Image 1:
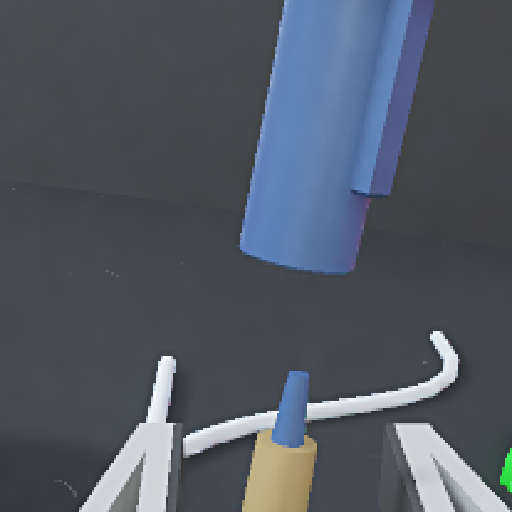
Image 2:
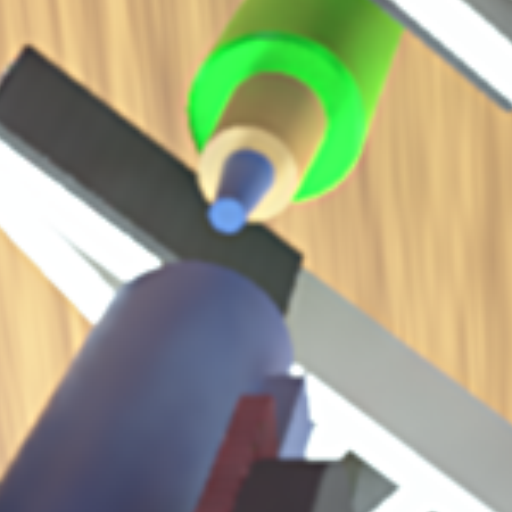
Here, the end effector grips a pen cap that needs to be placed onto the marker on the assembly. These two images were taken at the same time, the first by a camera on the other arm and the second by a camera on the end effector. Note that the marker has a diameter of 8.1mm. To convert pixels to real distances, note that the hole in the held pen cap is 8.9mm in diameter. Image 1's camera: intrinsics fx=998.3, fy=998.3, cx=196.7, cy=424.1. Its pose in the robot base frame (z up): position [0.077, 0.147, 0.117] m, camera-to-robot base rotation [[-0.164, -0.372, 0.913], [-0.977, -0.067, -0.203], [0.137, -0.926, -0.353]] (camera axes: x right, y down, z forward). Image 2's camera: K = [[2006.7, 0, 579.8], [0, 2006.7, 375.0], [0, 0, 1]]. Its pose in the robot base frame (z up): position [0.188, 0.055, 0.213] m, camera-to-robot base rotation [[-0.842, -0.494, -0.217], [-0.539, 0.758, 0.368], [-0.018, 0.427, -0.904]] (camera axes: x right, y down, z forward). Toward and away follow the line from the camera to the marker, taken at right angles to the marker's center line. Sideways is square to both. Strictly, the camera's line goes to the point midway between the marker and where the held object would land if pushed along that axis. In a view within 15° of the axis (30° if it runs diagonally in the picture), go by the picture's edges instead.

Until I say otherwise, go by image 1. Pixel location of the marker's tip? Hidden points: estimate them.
(299, 374)

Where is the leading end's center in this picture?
(295, 259)

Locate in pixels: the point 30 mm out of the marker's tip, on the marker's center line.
(348, 107)

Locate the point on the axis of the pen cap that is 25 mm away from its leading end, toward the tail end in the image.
(346, 16)

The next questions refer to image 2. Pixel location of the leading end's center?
(195, 352)

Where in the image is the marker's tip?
(227, 215)

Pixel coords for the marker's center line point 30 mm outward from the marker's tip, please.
(132, 405)

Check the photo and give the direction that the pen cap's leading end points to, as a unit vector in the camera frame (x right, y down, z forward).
[0.00, -0.40, 0.92]

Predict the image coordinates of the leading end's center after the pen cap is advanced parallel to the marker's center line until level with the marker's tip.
(232, 271)

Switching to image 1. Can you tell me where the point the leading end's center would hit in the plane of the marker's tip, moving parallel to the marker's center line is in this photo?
(275, 378)

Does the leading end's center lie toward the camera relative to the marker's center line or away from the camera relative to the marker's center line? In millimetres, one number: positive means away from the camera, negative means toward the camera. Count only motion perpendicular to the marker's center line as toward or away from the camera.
-3.2

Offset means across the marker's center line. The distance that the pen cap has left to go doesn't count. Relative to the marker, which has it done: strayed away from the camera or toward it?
toward

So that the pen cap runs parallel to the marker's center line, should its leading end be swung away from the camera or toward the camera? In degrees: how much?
away, 1°

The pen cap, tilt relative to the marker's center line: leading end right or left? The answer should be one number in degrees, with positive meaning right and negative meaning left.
-2

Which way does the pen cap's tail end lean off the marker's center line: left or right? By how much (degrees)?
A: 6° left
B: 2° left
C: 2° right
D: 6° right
C

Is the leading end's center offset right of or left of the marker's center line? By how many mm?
left, 2.7 mm

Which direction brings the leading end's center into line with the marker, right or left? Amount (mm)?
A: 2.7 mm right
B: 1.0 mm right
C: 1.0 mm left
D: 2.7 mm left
A
